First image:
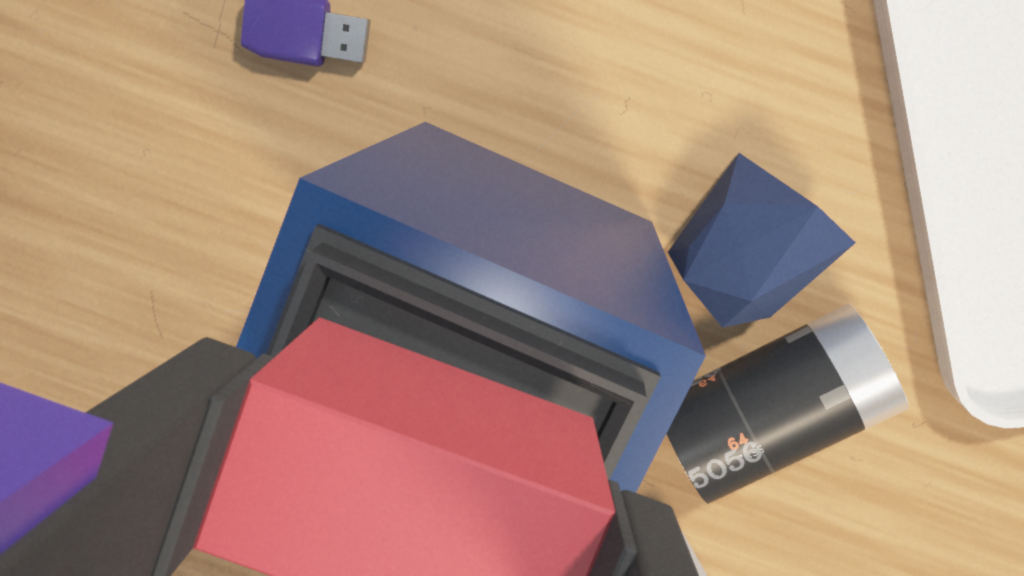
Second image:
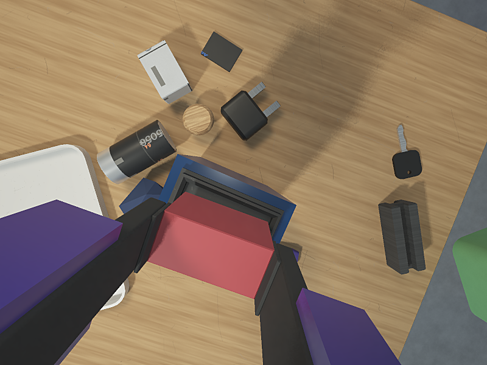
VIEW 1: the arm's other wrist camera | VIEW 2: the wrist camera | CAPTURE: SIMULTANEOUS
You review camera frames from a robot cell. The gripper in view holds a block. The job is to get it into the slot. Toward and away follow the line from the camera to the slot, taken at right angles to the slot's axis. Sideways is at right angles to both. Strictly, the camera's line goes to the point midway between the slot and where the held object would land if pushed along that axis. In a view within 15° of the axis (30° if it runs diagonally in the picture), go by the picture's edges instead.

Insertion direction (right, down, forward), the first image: [0.07, -0.23, 0.97]

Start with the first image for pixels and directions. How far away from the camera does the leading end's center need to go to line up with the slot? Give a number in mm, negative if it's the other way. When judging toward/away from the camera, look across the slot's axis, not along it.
-0.1
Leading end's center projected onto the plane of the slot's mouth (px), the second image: (219, 223)
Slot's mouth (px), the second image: (219, 223)
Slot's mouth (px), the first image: (438, 418)
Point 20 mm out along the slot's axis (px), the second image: (218, 233)
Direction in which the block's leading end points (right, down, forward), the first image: [0.01, -0.15, 0.99]
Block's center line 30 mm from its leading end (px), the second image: (212, 247)

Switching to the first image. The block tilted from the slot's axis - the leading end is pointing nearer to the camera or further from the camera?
Further

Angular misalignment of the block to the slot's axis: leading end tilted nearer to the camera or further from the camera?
Further
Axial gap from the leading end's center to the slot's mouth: 5.0 mm
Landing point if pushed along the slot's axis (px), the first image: (437, 419)
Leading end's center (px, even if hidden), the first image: (433, 431)

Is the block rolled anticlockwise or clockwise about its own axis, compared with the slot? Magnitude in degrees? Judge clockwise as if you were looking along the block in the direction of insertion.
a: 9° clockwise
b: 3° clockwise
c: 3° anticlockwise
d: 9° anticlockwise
c
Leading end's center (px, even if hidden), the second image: (219, 225)
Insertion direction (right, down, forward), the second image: [-0.05, -0.07, 1.00]
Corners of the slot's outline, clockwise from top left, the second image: (185, 181), (273, 218), (252, 264), (165, 229)
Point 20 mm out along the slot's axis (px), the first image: (417, 470)

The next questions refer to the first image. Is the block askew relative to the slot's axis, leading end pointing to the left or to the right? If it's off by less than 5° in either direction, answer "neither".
neither

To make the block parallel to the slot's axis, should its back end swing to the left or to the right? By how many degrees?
Left, 1°
